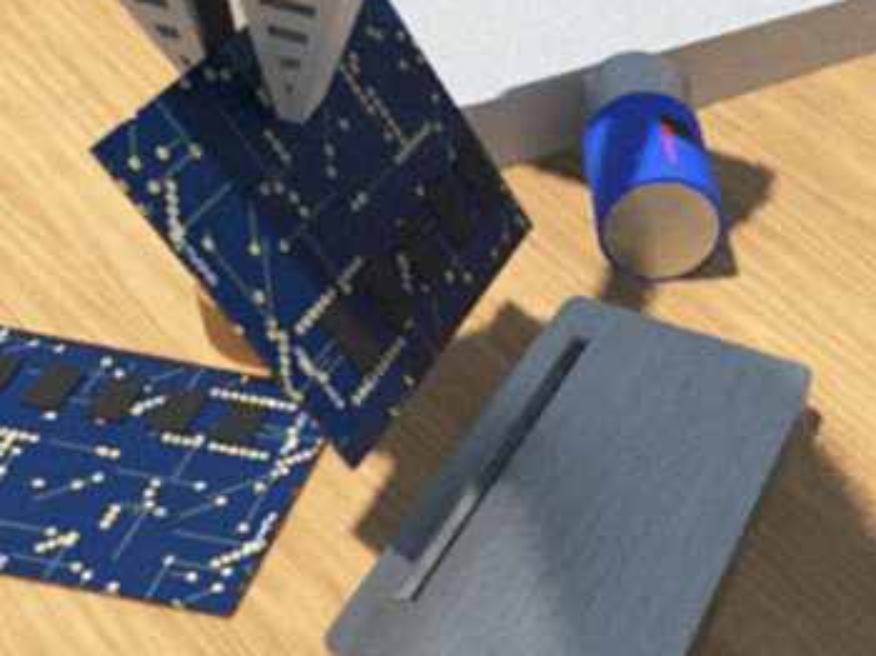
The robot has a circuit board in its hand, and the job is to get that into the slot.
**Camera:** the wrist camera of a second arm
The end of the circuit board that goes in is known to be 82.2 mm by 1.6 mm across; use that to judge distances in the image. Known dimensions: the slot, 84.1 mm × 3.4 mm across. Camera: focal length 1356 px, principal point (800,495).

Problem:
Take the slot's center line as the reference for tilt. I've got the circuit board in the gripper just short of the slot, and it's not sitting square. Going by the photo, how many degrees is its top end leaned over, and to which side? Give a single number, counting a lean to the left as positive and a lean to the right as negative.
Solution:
30°
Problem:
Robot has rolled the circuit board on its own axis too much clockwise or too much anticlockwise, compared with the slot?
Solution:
anticlockwise
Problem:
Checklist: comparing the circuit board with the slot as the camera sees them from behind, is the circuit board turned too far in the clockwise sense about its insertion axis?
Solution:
No
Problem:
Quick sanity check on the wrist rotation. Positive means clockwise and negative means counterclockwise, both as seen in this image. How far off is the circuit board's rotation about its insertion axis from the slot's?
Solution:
-3°
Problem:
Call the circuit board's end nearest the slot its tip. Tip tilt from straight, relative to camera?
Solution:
18° toward the camera.
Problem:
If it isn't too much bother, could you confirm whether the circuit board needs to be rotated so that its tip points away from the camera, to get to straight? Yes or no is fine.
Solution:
Yes
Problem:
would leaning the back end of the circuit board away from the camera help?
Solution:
no
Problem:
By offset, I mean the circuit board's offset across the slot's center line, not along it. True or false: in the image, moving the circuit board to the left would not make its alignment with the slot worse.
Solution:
False
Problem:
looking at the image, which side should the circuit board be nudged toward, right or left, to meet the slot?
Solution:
right
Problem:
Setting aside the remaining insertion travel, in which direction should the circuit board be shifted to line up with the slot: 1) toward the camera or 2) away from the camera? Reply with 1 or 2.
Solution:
1
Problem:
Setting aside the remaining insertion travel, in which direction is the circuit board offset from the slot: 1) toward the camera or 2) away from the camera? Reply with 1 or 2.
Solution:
2
